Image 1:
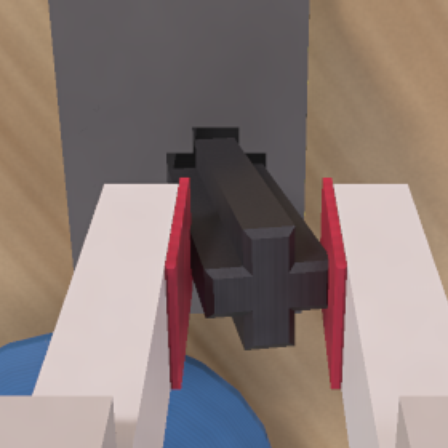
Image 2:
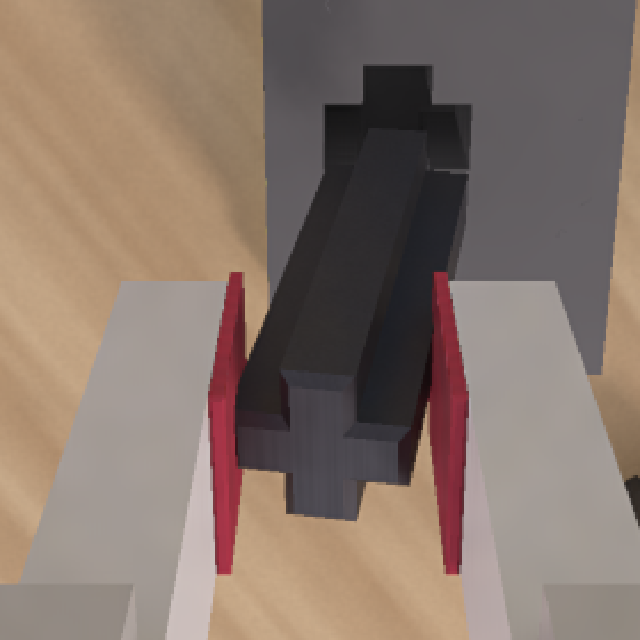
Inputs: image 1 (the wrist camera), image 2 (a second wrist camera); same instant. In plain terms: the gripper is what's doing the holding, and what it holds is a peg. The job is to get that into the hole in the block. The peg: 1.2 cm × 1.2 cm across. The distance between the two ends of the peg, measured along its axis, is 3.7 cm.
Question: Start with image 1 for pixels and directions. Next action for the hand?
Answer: Swing the peg's back end 9° left and 9° away from the camera, pivoting on its tip. Move the peg 2.1 mm away from the camera. Then slide it straight in.
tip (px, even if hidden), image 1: [215, 183]
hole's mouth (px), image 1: [216, 173]
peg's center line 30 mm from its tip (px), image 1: [257, 266]
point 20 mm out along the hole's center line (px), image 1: [210, 242]
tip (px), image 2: [398, 189]
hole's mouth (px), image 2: [396, 137]
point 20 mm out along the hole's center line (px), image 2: [406, 217]
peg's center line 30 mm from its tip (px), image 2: [335, 394]
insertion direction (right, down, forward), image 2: [0.00, -0.44, 0.90]
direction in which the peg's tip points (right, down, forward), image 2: [0.18, -0.55, 0.81]
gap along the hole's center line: 7.9 mm
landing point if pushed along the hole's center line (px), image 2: [395, 159]
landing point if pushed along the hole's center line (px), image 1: [217, 159]
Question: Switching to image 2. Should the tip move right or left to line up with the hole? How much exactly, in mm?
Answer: right, 0.4 mm
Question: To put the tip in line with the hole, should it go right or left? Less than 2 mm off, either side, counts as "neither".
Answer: neither
